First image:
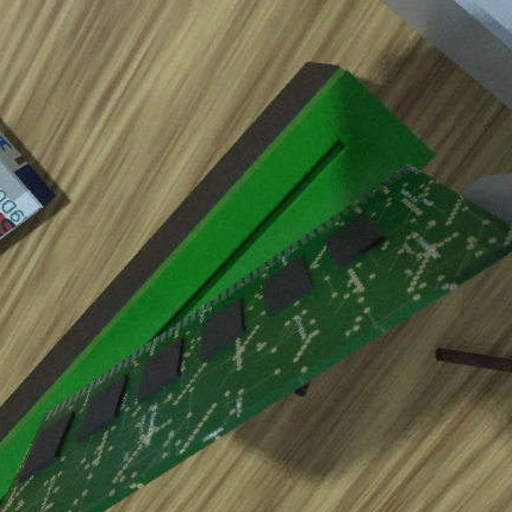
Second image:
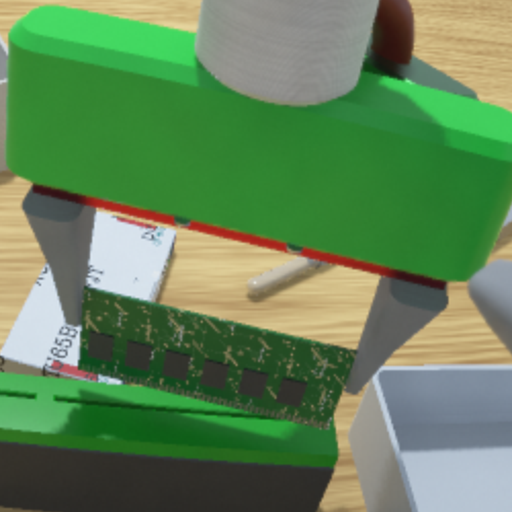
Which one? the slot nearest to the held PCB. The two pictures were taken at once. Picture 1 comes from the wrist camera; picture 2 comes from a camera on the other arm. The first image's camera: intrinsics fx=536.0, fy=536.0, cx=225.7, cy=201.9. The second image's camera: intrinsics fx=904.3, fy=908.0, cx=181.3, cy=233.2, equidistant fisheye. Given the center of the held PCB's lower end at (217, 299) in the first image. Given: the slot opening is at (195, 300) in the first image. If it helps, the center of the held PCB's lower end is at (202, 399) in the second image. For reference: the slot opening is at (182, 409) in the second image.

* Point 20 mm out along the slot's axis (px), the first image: (190, 346)
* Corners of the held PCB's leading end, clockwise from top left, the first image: (53, 407), (397, 170), (402, 177), (58, 412)
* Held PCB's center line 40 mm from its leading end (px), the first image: (214, 427)
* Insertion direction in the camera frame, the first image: [-0.01, -0.27, 0.96]
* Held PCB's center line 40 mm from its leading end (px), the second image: (219, 323)
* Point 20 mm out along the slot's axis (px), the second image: (189, 374)
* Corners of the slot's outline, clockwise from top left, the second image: (60, 396), (300, 416), (301, 420), (60, 400)
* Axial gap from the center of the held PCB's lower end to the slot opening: 8 mm
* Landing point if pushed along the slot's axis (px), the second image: (199, 413)
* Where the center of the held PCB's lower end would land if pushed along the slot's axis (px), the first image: (217, 283)

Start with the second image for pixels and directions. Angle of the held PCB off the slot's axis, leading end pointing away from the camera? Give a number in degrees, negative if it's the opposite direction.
-0.1

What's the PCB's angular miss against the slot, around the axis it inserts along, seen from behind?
12.0 degrees clockwise

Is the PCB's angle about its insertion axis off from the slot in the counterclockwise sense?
No.

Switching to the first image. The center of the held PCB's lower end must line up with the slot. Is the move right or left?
Left

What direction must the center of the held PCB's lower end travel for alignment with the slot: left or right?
Left
